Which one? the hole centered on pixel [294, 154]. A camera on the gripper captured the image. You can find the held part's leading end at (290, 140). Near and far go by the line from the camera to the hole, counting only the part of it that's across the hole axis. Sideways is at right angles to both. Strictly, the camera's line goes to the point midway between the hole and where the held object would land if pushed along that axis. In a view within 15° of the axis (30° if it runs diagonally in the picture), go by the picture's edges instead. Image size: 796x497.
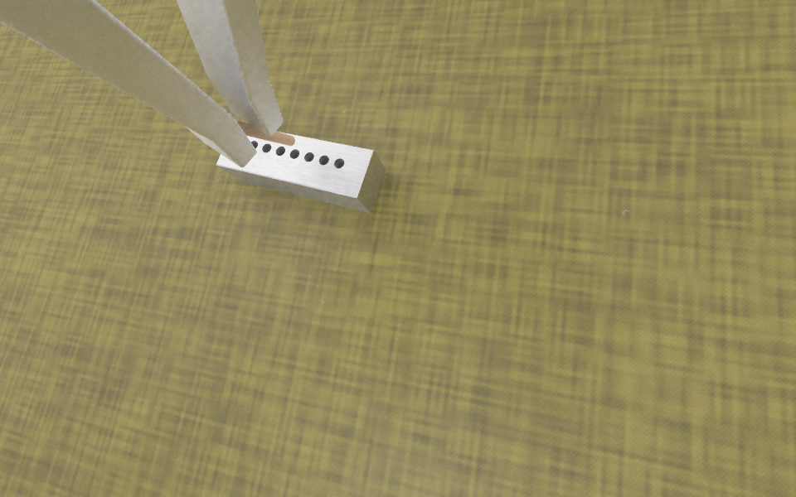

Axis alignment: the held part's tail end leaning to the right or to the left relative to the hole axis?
Left
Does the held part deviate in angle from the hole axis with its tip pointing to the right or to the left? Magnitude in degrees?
Right, 20°
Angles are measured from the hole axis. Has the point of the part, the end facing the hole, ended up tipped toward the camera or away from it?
Away from it
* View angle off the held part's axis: 40°
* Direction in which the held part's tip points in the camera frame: [0.40, -0.09, 0.91]
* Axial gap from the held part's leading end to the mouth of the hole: 11.1 mm
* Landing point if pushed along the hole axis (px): (302, 152)
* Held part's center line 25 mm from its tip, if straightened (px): (260, 109)
